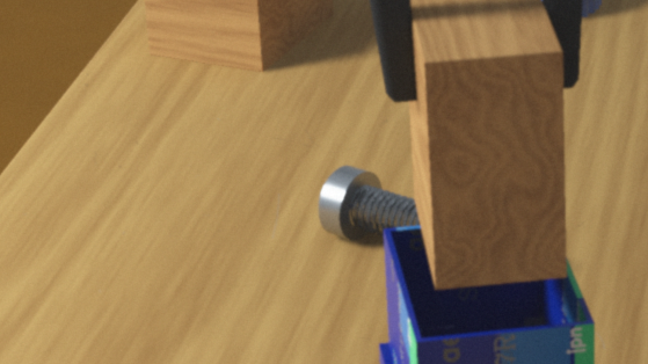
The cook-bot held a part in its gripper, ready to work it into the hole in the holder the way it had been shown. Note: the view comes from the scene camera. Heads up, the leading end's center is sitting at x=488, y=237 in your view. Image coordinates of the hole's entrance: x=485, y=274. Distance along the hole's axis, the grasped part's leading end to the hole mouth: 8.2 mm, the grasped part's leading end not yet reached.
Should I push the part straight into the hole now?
No. Twist the part 2 deg counterclockwise, as seen from its tail end. Then guide it straight in.
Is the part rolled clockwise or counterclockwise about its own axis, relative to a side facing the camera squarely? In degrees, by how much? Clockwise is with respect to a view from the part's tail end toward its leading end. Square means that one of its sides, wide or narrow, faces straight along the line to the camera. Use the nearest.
7 deg counterclockwise
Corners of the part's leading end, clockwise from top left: x=414, y=200, x=536, y=189, x=566, y=277, x=435, y=290
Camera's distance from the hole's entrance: 48.2 cm
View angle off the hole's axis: 61 deg
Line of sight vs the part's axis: 62 deg
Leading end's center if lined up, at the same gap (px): x=484, y=239
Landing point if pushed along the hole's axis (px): x=489, y=272
